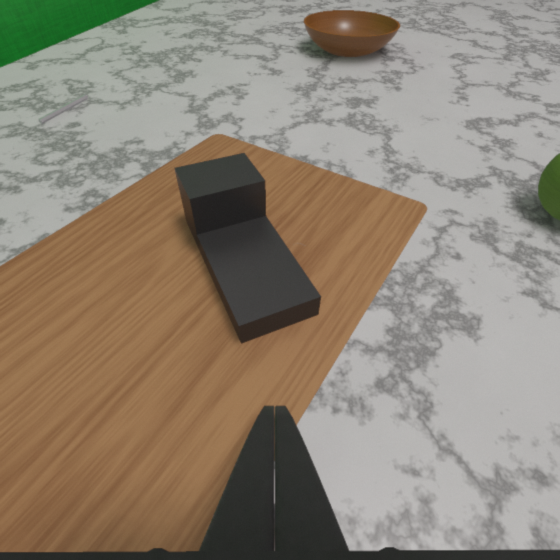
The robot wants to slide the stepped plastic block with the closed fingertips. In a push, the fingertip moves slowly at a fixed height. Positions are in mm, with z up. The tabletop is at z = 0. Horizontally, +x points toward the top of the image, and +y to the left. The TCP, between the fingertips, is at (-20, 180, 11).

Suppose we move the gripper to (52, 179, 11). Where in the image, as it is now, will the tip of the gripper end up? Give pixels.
(278, 289)

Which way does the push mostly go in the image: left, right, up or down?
up

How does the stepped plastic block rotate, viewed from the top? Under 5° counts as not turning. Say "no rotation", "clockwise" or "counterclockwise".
counterclockwise

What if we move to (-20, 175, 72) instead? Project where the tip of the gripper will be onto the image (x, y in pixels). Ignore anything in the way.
(290, 338)

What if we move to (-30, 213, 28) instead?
(189, 422)

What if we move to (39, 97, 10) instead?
(427, 309)
